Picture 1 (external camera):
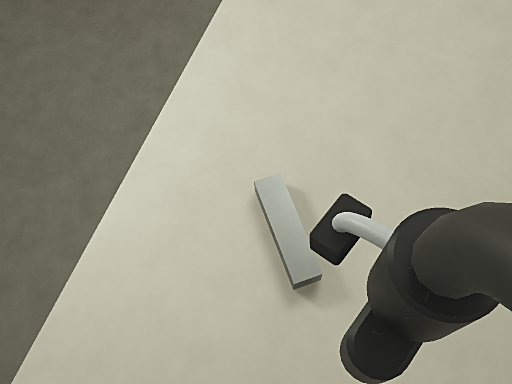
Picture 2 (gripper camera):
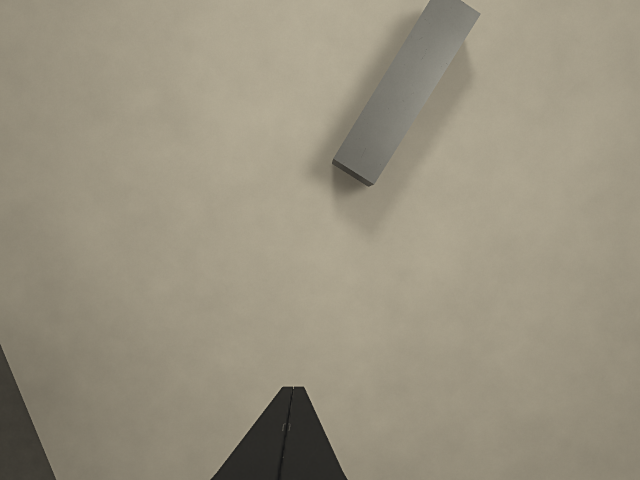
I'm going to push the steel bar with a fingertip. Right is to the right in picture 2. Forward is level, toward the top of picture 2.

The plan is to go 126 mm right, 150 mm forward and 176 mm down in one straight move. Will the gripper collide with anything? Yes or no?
No
